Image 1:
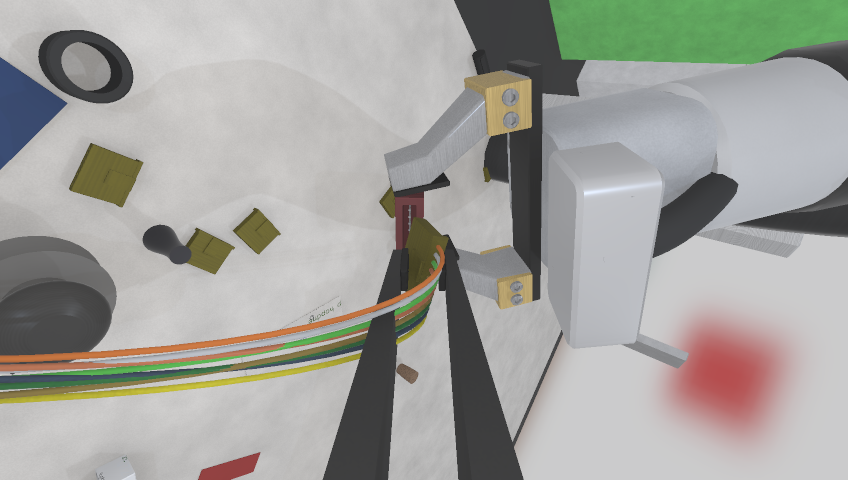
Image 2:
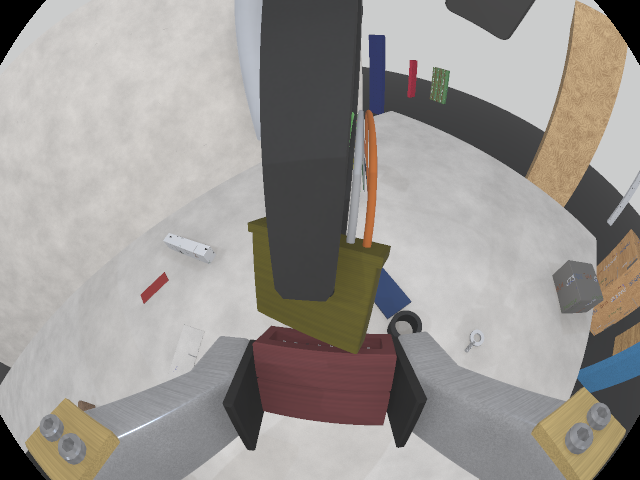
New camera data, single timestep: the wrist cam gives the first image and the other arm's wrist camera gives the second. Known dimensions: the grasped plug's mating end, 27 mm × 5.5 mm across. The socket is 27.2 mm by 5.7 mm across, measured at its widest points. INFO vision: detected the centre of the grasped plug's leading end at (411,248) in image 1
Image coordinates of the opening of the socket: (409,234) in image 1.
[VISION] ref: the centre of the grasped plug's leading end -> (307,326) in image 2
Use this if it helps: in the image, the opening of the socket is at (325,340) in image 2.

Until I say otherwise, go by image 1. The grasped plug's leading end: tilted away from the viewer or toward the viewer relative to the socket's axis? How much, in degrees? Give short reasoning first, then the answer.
Leading end at (411,248)
20 mm back along its center line: (426,269)
If it were straight, that would be at (409,276)
The difference has a component of 6.2 px toward the viewer
At about 2.26 px/mm, that's 6.2 / 2.26 = 2.7 mm
Its back end leans asin(2.7 / 20) = 8° that way, so its leading end points away from the viewer
Answer: Away, 8°
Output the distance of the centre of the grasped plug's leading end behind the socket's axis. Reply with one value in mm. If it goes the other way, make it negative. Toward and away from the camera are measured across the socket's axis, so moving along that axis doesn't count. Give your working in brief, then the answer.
Image 1: leading end at (411,248), socket at (409,234)
Image 2: leading end at (307,326), socket at (325,340)
Let g be the gap along the axis, d the offset away from image 1's camera, and s the offset to the right in image 1
s ≈ 1.0 mm
In image 1 it looks 5.5 mm out along the axis: 0.48 g + 0.87 d - 0.01 s = 5.5
In image 2 it looks 3.3 mm out along the axis: 0.89 g + 0.09 d - 0.45 s = 3.3
Solving: g = 3.8 mm, d = 4.2 mm
Answer: 4.2
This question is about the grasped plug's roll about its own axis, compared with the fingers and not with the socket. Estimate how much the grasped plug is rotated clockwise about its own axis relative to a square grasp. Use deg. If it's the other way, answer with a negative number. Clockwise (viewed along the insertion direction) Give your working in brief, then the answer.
Across its leading end, its midline runs from (402,277) to (419,217)
Square in the fingers, that would run from (411,277) to (410,217)
So it's rolled about 17° clockwise
Answer: 17
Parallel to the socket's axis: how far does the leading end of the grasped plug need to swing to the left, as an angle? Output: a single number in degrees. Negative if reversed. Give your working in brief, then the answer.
Leading end at (411,248)
20 mm back along its center line: (426,269)
If it were straight, that would be at (409,276)
The difference has a component of 16.7 px to the right
At about 2.73 px/mm, that's 16.7 / 2.73 = 6.1 mm
Its back end leans asin(6.1 / 20) = 18° that way, so its leading end points to the left
Answer: -18
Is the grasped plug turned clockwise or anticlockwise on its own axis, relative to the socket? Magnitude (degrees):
Clockwise, 17°
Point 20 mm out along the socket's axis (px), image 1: (407,261)
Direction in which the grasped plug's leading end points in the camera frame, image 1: [-0.31, -0.38, 0.87]
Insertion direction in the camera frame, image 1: [0.00, -0.50, 0.86]
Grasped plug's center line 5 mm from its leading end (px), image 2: (308,310)
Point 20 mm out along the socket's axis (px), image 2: (326,259)
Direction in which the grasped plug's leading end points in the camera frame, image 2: [-0.07, 0.93, 0.36]
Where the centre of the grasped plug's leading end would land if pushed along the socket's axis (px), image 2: (307,340)
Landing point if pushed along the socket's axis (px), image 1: (411,243)
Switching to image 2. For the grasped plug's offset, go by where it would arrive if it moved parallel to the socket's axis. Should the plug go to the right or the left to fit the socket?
It should go to the right.
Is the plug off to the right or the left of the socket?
It's off to the left.
